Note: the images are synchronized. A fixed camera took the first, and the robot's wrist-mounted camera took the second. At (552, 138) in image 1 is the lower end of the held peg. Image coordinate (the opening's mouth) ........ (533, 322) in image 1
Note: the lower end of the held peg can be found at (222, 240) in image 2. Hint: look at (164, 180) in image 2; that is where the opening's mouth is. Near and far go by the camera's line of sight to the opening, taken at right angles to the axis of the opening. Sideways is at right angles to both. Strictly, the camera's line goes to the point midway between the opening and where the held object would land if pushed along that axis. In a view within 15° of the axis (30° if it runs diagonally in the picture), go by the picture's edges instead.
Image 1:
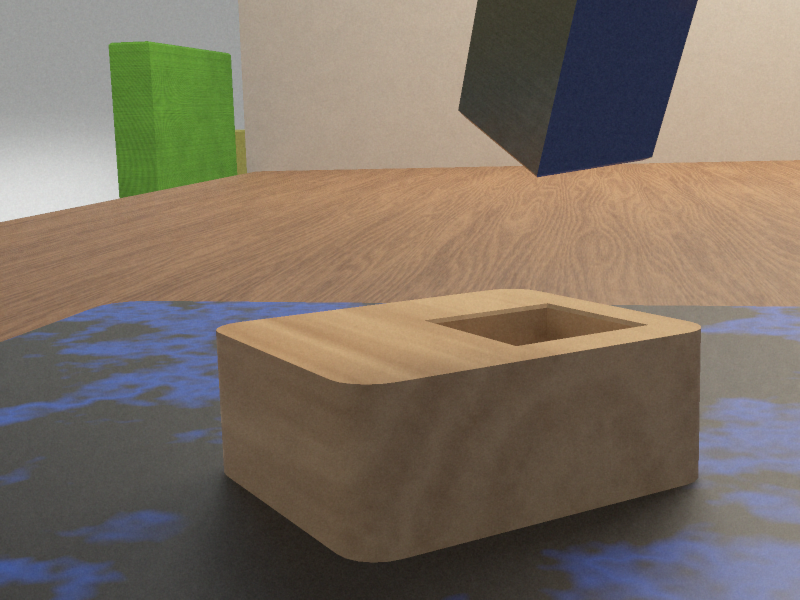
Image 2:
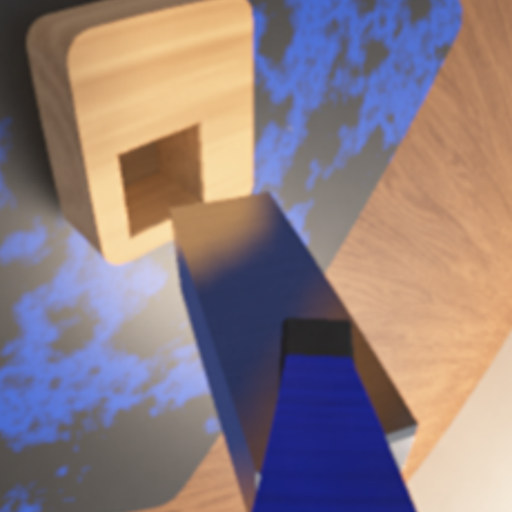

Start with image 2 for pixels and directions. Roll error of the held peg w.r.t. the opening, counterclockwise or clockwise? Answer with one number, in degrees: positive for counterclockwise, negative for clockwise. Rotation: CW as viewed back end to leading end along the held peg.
0.0

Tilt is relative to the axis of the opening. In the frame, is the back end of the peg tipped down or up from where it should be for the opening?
down

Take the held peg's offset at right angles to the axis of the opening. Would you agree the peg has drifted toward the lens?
Yes

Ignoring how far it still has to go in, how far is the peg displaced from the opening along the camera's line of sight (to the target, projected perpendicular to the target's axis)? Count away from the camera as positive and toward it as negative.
-3.8 mm

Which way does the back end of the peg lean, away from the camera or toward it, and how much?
Toward the camera, 20.9 degrees.

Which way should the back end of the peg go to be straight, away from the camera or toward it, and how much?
Away from the camera, 20.9 degrees.

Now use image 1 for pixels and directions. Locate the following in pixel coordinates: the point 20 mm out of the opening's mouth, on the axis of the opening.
(532, 212)

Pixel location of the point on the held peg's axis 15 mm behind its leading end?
(571, 56)

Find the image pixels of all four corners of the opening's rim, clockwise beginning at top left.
(429, 320), (546, 304), (643, 324), (517, 344)

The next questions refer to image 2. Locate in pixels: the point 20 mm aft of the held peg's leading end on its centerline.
(244, 289)

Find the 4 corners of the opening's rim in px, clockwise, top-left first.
(118, 155), (199, 123), (203, 201), (131, 236)

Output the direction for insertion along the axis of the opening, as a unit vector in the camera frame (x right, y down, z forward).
[-0.61, -0.47, 0.64]

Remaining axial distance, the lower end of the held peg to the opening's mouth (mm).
33.1 mm

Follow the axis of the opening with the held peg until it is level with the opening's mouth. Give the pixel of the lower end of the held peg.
(148, 187)

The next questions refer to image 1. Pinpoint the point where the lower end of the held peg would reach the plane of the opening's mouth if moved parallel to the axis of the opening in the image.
(553, 327)
